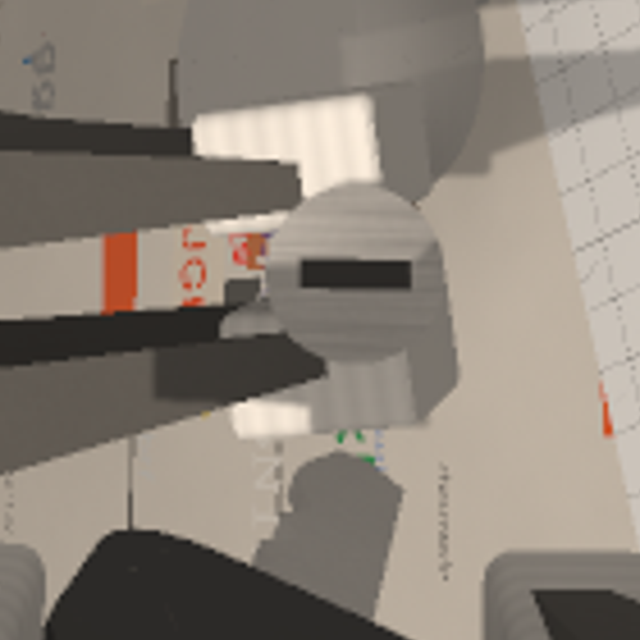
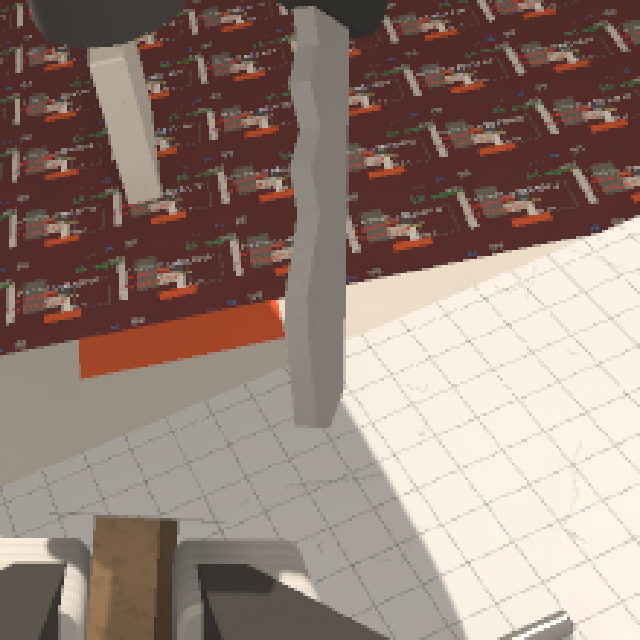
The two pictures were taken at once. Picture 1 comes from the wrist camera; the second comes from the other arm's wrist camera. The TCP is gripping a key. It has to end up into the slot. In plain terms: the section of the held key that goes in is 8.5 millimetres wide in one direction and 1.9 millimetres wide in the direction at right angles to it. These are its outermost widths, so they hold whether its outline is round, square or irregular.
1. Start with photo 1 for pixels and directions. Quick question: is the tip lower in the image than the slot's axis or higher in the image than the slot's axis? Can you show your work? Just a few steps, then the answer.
Tip at (350, 467), slot at (355, 274)
Gap along the axis ≈ 7.6 mm
Pushed straight in, it lands at (350, 442)
Its miss has a component of 168.0 px toward the bottom of the picture
Scale that way ≈ 12.39 px/mm
Offset = 168.0 / 12.39 = 13.6 mm
So: Lower
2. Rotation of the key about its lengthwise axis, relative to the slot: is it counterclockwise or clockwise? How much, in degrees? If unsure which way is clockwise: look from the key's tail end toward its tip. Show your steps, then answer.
Across its tip, its midline runs from (335, 460) to (366, 474)
Matched to the slot, that would run from (334, 466) to (367, 468)
So it's rolled about 22° clockwise
So: Clockwise, 22 degrees
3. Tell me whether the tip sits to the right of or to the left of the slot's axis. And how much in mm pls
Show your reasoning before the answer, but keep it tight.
Tip at (350, 467), slot at (355, 274)
Gap along the axis ≈ 7.6 mm
Pushed straight in, it lands at (350, 442)
Its miss has a component of 4.4 px left
Scale that way ≈ 12.37 px/mm
Offset = 4.4 / 12.37 = 0.4 mm
So: Left, 0.4 mm
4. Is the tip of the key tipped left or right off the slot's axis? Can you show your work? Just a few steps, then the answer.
Tip at (350, 467)
30 mm back along its center line: (307, 594)
If it were straight, that would be at (351, 593)
The difference has a component of 44.4 px left
At about 16.01 px/mm, that's 44.4 / 16.01 = 2.8 mm
Its tail end leans asin(2.8 / 30) = 5° that way, so its tip points right
So: Right
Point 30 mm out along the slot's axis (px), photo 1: (356, 350)
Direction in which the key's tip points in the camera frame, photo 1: [0.12, 0.01, 0.99]
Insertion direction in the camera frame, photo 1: [0.03, 0.01, 1.00]
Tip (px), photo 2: (312, 426)
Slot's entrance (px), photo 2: (138, 517)
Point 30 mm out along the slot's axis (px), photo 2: (158, 153)
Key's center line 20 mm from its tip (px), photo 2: (317, 178)
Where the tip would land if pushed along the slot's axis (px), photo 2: (310, 527)
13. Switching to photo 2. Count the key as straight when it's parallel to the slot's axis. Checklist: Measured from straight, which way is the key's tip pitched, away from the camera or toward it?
The tip is pitched 5° away from the camera.
